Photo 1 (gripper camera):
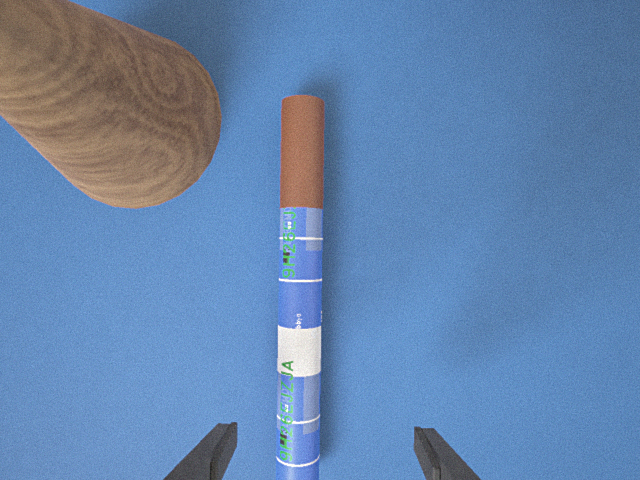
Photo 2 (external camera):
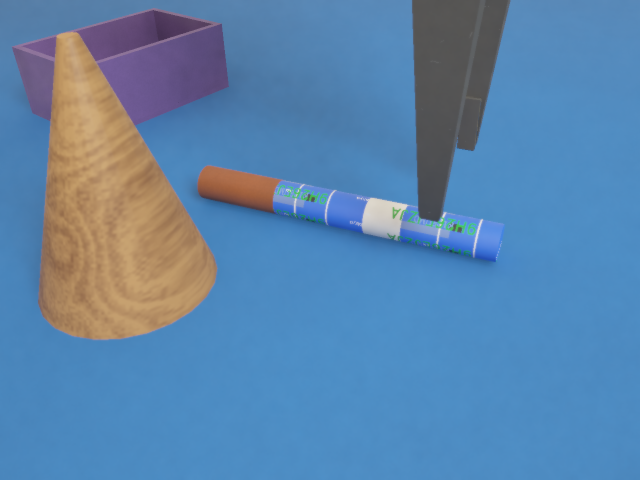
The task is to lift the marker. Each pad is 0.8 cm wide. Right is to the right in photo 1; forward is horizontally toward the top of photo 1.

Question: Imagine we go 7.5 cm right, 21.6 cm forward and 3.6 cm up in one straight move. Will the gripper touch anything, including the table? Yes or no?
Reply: No
